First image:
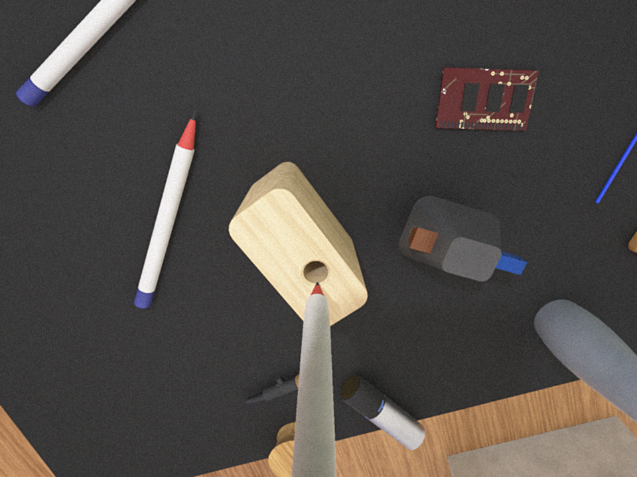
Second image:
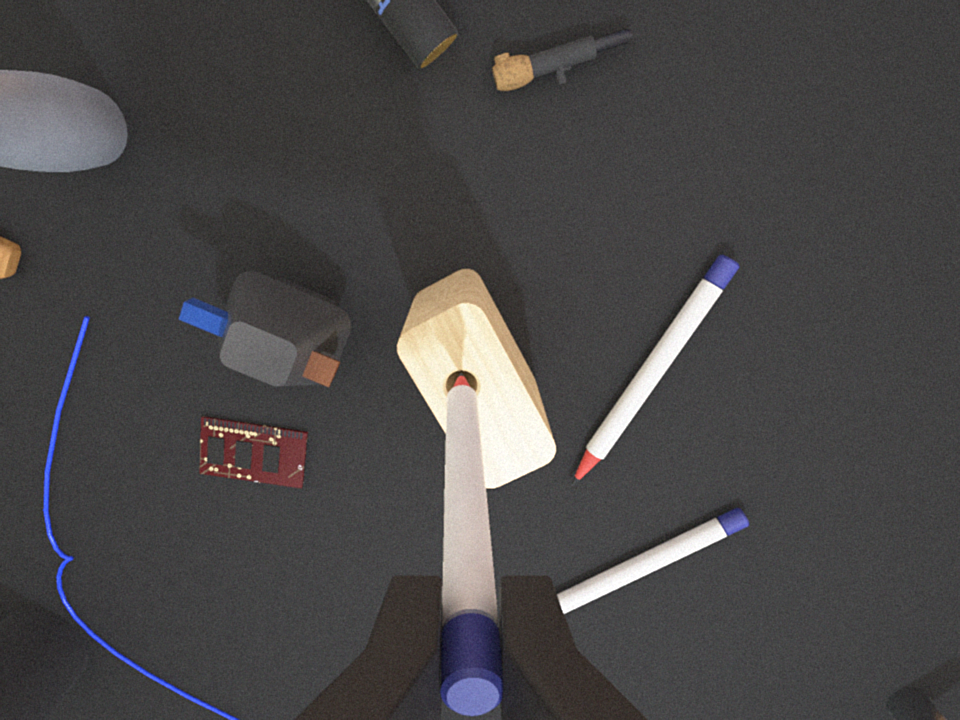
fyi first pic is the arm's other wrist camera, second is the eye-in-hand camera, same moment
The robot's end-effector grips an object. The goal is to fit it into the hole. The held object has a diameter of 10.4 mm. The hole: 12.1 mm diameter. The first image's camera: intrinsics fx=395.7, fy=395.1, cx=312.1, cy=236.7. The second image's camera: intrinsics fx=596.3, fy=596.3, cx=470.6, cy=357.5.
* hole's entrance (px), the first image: (315, 273)
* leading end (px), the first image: (317, 283)
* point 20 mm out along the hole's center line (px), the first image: (316, 293)
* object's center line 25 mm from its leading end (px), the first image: (317, 308)
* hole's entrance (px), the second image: (461, 386)
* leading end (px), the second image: (461, 374)
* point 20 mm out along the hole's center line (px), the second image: (461, 407)
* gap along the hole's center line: 0.5 mm
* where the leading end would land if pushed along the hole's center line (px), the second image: (461, 373)
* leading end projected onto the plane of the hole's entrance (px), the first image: (317, 282)
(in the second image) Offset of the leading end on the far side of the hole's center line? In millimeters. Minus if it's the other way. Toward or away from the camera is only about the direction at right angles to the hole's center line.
-5.0
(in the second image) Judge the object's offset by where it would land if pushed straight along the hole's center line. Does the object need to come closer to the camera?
No.
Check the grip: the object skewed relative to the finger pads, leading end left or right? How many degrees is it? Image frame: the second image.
2 deg left
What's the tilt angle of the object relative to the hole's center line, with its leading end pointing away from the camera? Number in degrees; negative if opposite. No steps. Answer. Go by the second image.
-2
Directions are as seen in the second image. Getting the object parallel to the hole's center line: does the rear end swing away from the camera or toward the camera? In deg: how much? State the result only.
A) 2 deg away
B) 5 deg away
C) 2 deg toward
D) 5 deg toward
C
